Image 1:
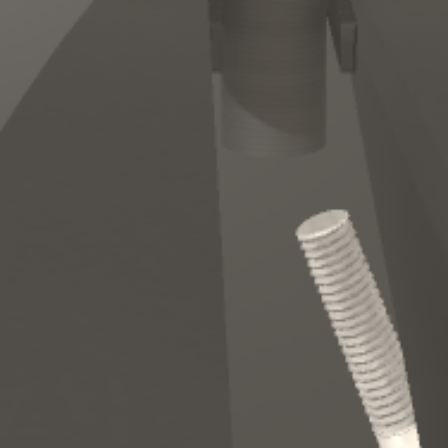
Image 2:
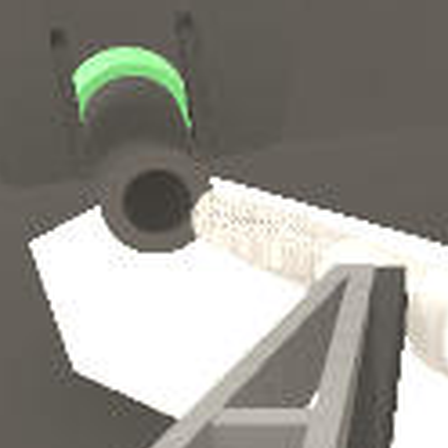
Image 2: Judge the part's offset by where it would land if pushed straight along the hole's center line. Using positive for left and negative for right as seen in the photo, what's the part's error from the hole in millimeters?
-5 mm
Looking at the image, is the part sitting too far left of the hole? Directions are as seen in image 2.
No
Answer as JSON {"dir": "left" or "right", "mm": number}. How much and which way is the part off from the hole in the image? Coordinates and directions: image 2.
{"dir": "right", "mm": 5}
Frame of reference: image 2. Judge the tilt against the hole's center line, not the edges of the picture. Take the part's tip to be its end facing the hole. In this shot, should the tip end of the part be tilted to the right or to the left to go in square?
It should be tilted to the right.
